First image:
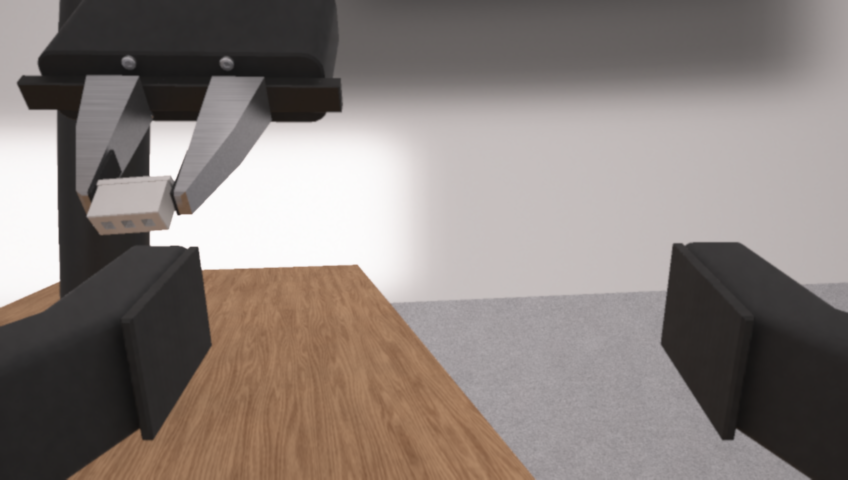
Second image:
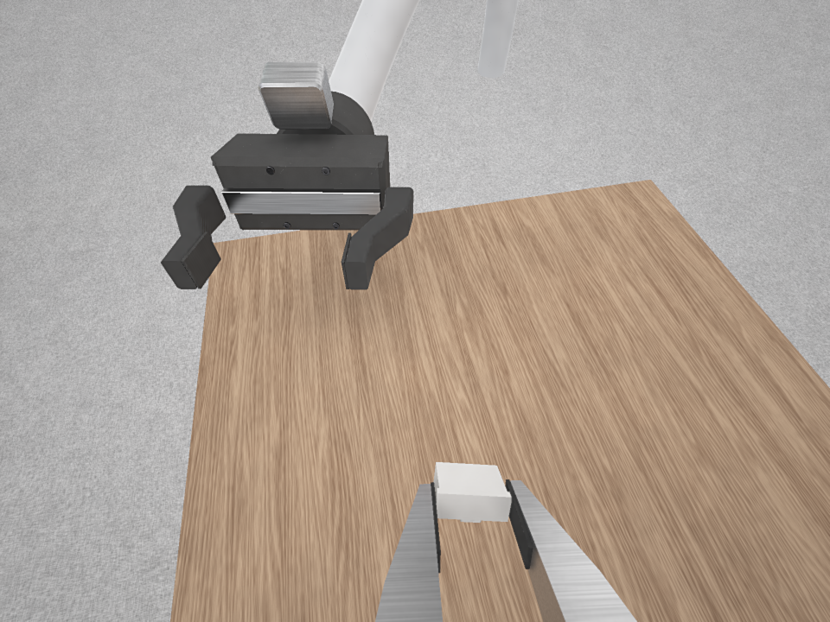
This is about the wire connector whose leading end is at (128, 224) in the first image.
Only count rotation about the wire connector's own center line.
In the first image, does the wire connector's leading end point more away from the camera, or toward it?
Toward
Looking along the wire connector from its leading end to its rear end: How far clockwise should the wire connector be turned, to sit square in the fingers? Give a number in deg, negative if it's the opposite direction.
+6
